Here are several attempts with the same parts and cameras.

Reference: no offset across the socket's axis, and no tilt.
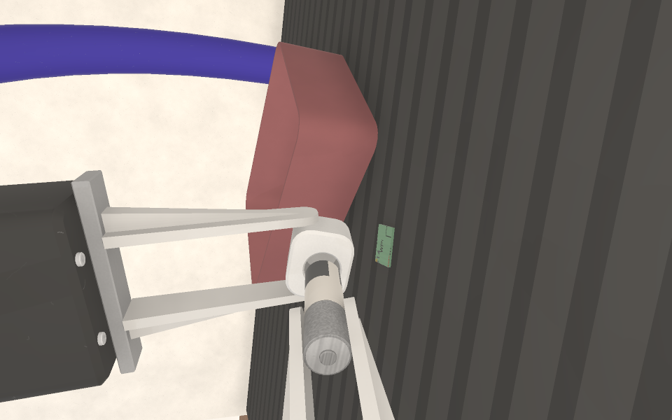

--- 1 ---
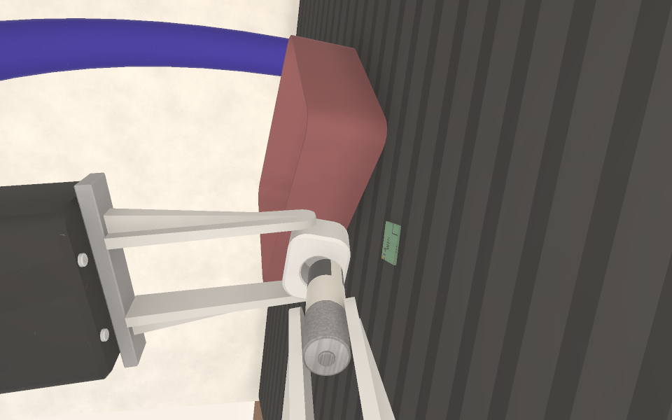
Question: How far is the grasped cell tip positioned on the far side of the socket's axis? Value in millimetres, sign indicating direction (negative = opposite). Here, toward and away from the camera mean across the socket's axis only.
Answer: -3.1
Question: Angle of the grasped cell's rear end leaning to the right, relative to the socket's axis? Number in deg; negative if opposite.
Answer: 1
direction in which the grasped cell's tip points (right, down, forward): [-0.03, -0.34, 0.94]

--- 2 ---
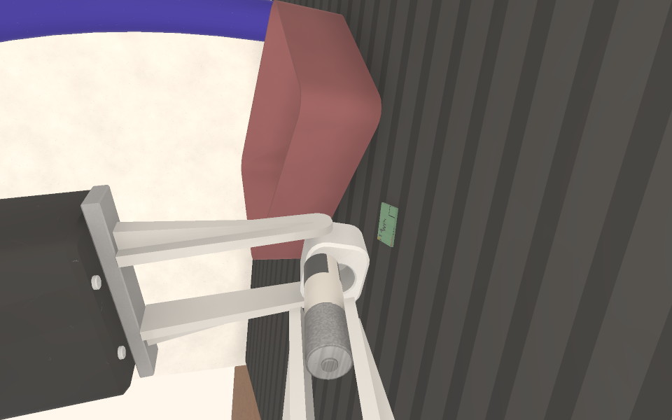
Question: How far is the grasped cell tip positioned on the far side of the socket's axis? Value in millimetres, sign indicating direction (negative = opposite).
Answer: -8.7
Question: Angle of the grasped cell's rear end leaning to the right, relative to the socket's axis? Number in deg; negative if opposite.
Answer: 0
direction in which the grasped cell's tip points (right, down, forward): [-0.08, -0.44, 0.90]

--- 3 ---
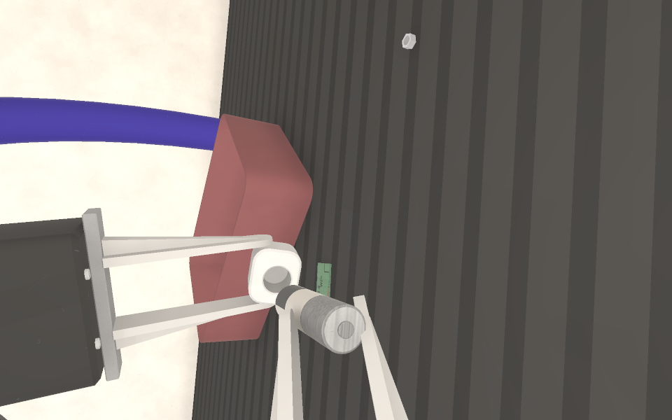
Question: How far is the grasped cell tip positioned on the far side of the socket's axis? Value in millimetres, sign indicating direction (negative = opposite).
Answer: -8.8
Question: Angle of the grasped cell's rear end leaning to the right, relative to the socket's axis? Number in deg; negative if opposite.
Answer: 14
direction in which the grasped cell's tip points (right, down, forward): [-0.41, 0.05, 0.91]

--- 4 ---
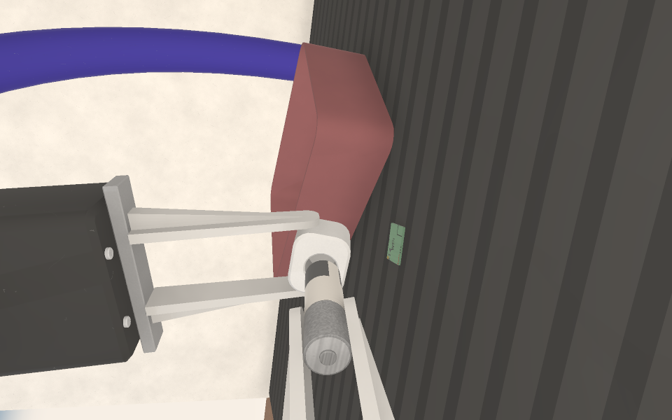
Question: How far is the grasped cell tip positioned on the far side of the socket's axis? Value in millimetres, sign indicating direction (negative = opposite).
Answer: -7.8
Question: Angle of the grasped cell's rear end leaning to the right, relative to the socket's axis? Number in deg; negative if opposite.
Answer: 4
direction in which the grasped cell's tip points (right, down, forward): [-0.06, -0.32, 0.95]

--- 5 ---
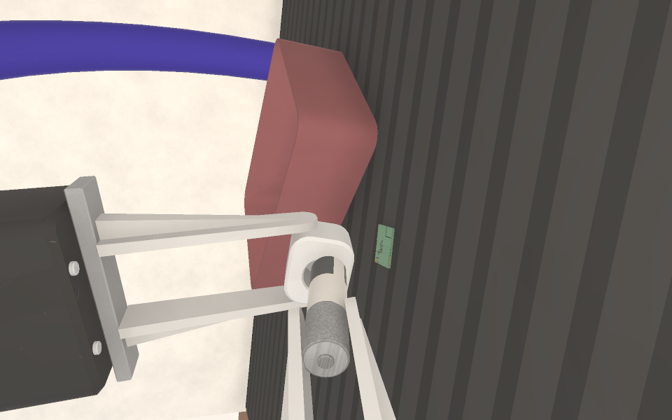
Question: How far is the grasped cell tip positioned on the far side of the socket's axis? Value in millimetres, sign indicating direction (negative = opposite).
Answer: -3.2
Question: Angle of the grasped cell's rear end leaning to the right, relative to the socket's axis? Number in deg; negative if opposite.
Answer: -4
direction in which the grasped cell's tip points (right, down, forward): [0.00, -0.39, 0.92]

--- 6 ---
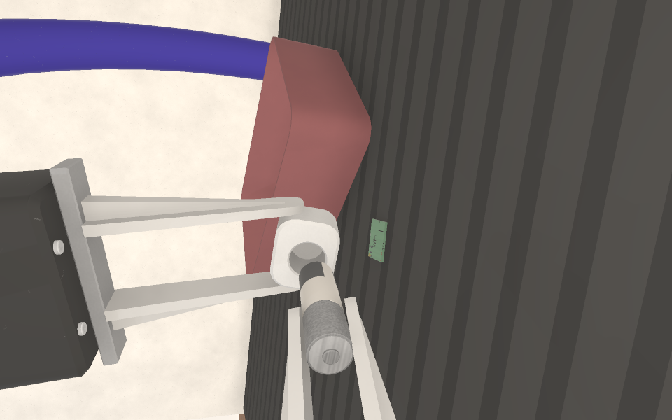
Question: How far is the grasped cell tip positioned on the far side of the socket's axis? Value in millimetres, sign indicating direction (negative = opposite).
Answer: 5.5
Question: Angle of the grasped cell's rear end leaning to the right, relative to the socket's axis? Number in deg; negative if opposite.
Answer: 4
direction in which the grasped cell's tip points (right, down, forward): [-0.13, -0.30, 0.94]

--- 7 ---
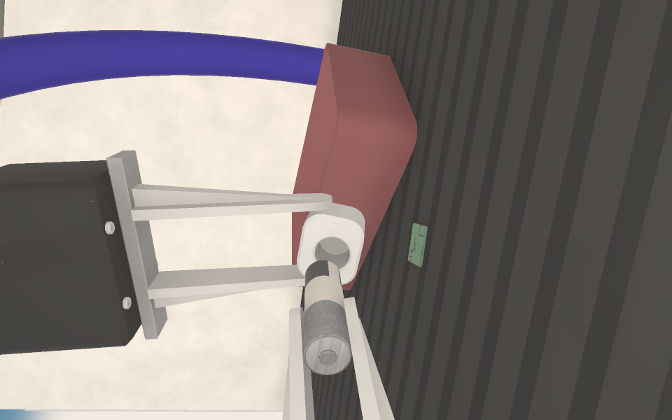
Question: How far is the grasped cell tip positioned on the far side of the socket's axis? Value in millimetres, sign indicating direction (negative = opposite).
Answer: 5.5
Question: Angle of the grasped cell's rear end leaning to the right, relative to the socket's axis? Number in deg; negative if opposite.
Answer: 8
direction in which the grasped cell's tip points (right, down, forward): [-0.06, -0.32, 0.95]
